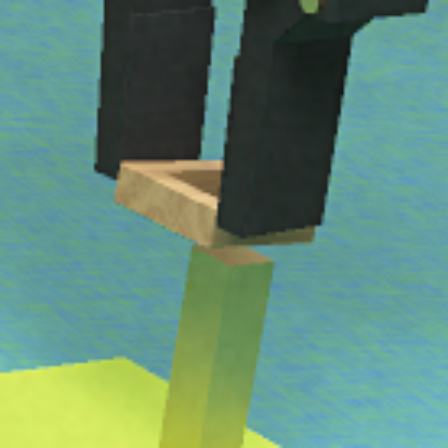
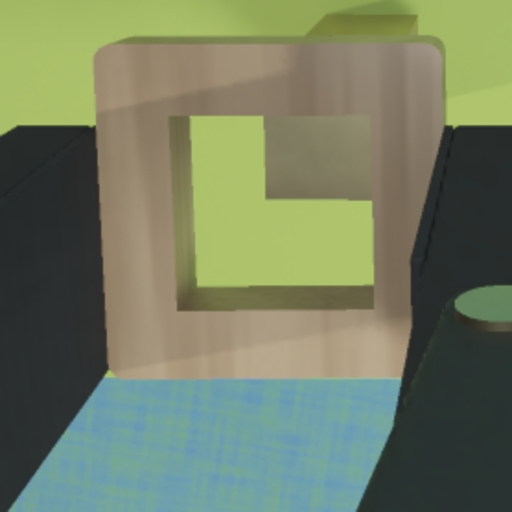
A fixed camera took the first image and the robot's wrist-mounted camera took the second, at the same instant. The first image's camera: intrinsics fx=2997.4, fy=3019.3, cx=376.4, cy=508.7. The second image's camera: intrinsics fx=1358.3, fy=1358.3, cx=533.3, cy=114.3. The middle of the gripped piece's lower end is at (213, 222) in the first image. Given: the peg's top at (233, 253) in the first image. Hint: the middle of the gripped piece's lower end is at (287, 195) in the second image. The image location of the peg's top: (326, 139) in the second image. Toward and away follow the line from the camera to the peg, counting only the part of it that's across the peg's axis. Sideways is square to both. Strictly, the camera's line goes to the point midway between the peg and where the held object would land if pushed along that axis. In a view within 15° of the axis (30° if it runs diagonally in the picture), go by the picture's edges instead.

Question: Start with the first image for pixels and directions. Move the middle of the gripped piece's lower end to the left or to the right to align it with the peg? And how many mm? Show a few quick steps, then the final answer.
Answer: Leading end at (213, 222), peg at (233, 253)
Gap along the axis ≈ 5.5 mm
Pushed straight on, it lands at (208, 250)
Its miss has a component of 24.8 px to the left
Scale that way ≈ 5.35 px/mm
Offset = 24.8 / 5.35 = 4.6 mm
So: Right, 4.6 mm
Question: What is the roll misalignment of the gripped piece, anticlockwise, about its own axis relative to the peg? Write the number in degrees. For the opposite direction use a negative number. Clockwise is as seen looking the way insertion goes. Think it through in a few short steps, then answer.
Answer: Across its leading end, its midline runs from (158, 224) to (267, 220)
Matched to the peg, that would run from (157, 224) to (267, 220)
So it's rolled about 1° anticlockwise
So: 1
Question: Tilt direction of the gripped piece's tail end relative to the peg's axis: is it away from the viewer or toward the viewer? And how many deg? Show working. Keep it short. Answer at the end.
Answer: If it were straight, the gripped piece would be seen about 73° from end-on
It's seen about 75° from end-on
Its tail end leans 75 - 73 = 2° away from the viewer, so its leading end points toward the viewer
So: Away, 2 degrees
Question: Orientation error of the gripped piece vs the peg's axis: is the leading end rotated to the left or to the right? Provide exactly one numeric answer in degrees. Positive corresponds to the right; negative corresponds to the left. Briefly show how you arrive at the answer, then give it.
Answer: Leading end at (213, 222)
10 mm back along its center line: (223, 170)
If it were straight, that would be at (222, 170)
The difference has a component of 1.6 px to the right
At about 5.4 px/mm, that's 1.6 / 5.4 = 0.3 mm
Its tail end leans asin(0.3 / 10) = 2° that way, so its leading end points to the left
So: -2
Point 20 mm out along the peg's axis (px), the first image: (250, 150)
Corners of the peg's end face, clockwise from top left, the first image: (191, 245), (236, 241), (274, 261), (230, 266)
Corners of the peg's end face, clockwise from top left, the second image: (262, 77), (389, 78), (389, 200), (265, 199)
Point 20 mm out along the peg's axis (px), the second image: (294, 196)
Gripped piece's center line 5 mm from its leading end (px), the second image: (277, 207)
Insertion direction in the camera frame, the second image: [-0.03, -0.20, 0.98]
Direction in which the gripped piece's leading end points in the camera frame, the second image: [-0.02, -0.15, 0.99]
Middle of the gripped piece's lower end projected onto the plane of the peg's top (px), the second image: (296, 179)
